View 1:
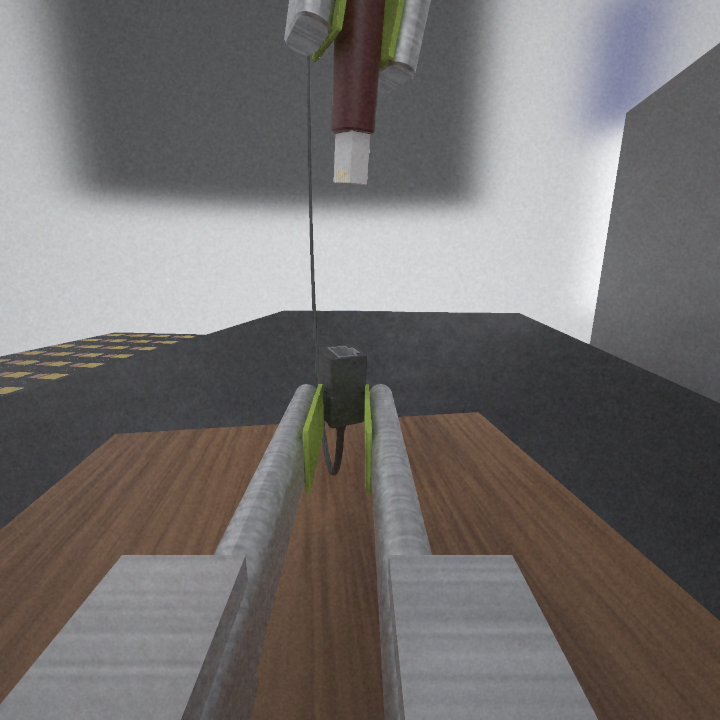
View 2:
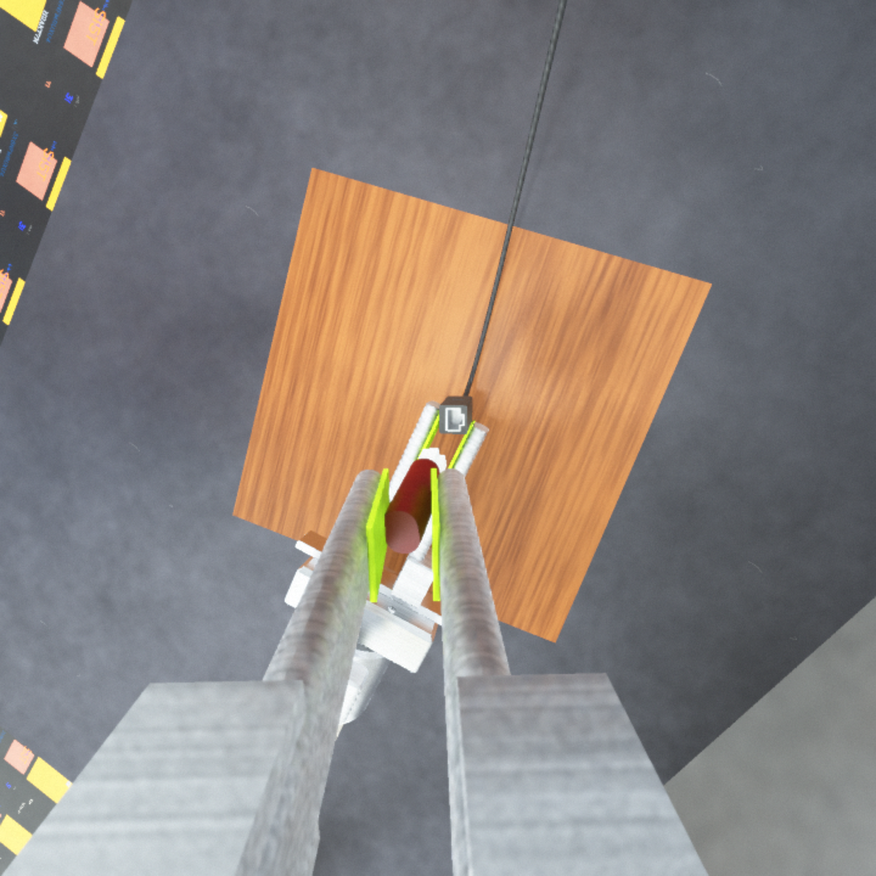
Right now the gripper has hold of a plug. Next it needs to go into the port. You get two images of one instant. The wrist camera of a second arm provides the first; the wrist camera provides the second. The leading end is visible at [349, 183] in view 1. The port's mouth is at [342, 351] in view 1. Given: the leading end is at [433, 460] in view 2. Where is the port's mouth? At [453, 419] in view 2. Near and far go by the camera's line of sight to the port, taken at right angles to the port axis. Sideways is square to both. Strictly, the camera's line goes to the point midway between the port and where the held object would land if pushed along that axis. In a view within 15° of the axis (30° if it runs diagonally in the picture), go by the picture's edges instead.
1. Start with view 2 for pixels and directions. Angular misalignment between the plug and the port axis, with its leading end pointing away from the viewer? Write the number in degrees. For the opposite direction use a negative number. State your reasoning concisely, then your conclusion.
If it were straight, the plug would be seen about 21° from end-on
It's seen about 27° from end-on
Its rear end leans 27 - 21 = 6° away from the viewer, so its leading end points toward the viewer
Final answer: -6
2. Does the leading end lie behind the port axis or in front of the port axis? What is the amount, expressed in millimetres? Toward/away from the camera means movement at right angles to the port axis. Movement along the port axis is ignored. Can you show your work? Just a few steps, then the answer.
View 2: leading end at [433, 460], port at [453, 419]
View 1: leading end at [349, 183], port at [342, 351]
Let g be the gap along the axis, d the offset away from view 2's camera, and s the offset to the right in view 2
s ≈ 1.9 mm
In view 2 it looks 19.4 mm out along the axis: 0.26 g + 0.97 d - 0.01 s = 19.4
In view 1 it looks 58.4 mm out along the axis: 0.95 g - 0.31 d - 0.04 s = 58.4
Solving: g = 62.6 mm, d = 3.2 mm
Final answer: Behind, 3.2 mm
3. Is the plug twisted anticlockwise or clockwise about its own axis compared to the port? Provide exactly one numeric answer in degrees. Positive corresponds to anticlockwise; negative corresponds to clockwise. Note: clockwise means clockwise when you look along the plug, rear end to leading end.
7
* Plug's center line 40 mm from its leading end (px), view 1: [358, 35]
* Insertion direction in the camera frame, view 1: [-0.03, 0.94, 0.33]
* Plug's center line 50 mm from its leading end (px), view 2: [404, 525]
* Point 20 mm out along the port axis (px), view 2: [447, 428]
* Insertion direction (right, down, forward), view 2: [0.17, -0.26, 0.95]
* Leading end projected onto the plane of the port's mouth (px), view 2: [453, 426]
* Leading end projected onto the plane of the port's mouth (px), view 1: [345, 354]
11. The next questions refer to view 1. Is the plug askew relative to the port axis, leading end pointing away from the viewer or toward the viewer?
Away
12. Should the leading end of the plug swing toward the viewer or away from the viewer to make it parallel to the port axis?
Toward
